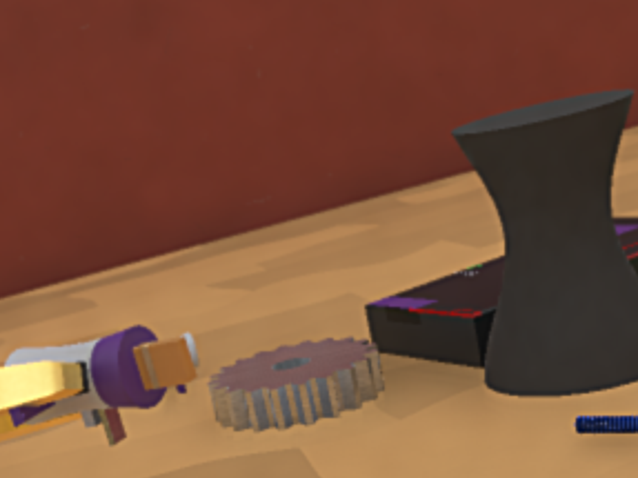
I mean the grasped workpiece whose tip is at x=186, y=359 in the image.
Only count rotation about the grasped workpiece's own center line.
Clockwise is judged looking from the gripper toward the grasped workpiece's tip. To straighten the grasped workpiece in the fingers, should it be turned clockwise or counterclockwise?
counterclockwise

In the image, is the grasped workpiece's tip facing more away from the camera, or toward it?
toward
